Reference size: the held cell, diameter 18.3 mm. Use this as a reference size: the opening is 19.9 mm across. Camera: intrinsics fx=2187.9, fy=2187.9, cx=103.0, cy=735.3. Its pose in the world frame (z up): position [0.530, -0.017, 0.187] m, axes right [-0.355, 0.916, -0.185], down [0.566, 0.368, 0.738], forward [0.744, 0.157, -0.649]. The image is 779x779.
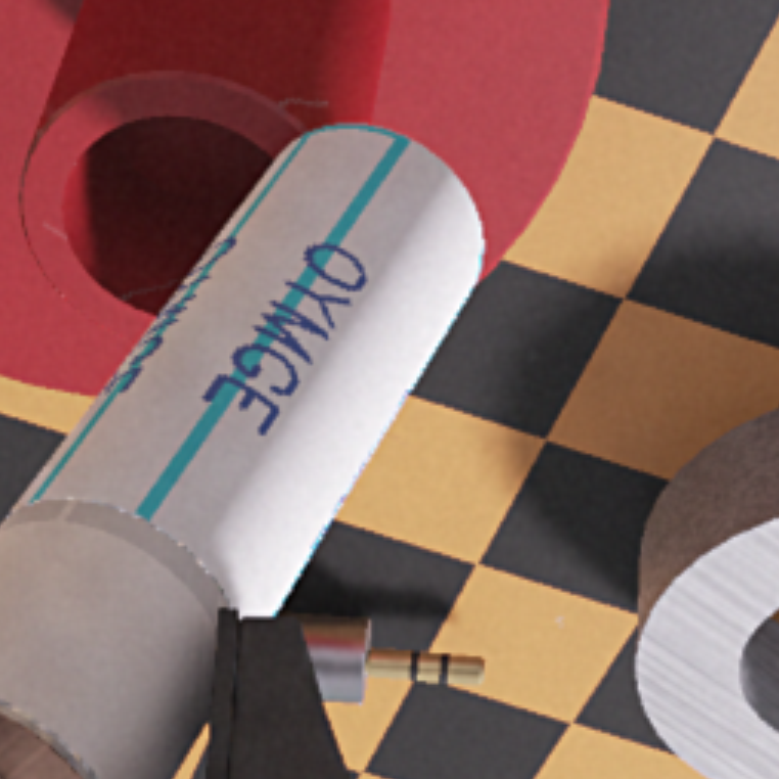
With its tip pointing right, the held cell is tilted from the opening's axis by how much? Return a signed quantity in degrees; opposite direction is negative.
15

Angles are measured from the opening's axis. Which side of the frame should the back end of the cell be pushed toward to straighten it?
Right

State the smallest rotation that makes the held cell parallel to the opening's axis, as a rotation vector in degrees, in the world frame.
[-14, -5, 0]

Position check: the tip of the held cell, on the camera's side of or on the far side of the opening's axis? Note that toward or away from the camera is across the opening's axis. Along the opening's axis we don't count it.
Camera's side

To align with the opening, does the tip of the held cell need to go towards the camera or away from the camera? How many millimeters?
Away, 5.8 mm

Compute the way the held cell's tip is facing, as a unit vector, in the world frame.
[-0.08, 0.25, -0.97]

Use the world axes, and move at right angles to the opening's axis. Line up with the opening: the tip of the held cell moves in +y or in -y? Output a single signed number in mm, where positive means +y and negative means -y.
-13.1

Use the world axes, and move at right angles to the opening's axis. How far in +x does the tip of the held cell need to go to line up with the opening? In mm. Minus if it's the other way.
9.2

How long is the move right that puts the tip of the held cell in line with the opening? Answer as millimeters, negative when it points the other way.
-14.9

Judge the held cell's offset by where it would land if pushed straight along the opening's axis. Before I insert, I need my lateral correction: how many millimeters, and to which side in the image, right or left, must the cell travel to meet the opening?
14.9 mm, left

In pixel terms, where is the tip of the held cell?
(372, 227)

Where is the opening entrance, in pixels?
(181, 222)

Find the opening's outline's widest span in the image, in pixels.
243 px

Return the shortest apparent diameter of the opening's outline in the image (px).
201 px

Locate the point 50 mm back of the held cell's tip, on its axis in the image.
(93, 639)

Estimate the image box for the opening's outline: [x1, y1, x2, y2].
[63, 115, 302, 321]

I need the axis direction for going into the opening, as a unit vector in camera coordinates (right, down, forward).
[0.19, -0.74, 0.65]

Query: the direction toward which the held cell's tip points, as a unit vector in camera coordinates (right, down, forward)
[0.43, -0.67, 0.60]

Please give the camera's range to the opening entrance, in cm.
18.3 cm

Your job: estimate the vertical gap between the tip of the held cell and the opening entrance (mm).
3.2 mm

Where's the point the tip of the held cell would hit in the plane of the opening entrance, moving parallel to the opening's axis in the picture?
(376, 203)

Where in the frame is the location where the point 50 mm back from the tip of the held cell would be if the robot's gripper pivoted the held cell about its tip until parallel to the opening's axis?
(288, 690)
